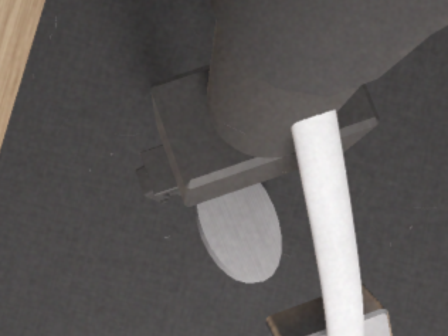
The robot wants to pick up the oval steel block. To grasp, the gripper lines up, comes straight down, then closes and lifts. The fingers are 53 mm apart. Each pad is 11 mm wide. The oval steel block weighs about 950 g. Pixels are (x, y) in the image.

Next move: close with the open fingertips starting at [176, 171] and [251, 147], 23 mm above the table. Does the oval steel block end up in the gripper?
No
